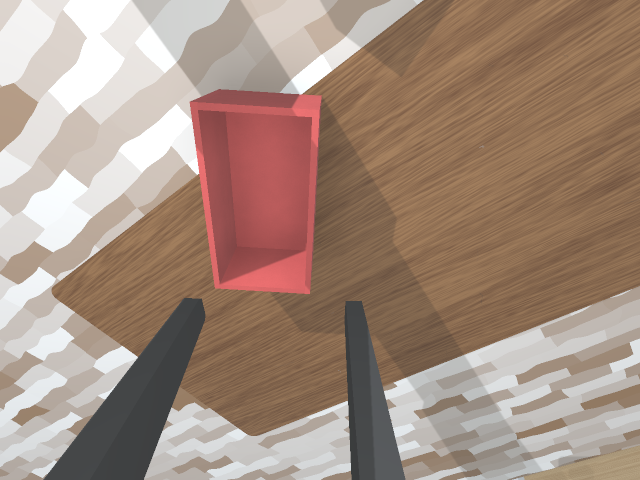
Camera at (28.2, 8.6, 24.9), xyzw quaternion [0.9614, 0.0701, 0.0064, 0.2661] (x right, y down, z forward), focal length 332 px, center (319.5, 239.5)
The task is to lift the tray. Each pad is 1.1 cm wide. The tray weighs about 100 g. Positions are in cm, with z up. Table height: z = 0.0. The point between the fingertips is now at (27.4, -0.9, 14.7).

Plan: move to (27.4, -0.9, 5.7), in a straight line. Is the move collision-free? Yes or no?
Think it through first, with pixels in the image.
Path of the gripper's tip: (274, 308) to (294, 211)
Height above the table: 14.7 cm to 5.7 cm
Nothing is in the way.
Answer: Yes

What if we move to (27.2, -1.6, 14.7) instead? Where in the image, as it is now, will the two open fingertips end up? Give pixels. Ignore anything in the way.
(199, 317) and (337, 320)

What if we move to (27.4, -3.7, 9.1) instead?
(236, 276) and (333, 278)

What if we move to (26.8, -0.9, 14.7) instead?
(189, 305) and (330, 307)

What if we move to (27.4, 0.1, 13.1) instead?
(215, 264) and (347, 266)

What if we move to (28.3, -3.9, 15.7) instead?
(220, 376) and (354, 379)

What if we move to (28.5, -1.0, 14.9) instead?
(229, 313) and (371, 316)

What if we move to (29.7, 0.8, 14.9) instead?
(259, 283) and (411, 285)

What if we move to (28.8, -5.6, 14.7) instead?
(236, 382) and (356, 384)
